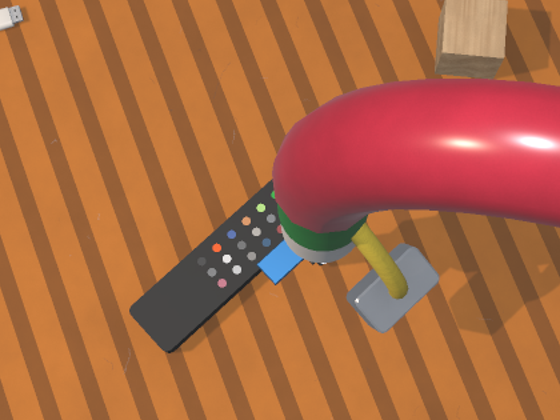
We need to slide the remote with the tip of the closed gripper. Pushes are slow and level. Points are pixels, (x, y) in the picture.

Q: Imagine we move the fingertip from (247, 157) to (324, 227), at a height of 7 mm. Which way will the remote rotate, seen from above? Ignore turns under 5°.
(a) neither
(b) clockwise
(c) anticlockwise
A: b
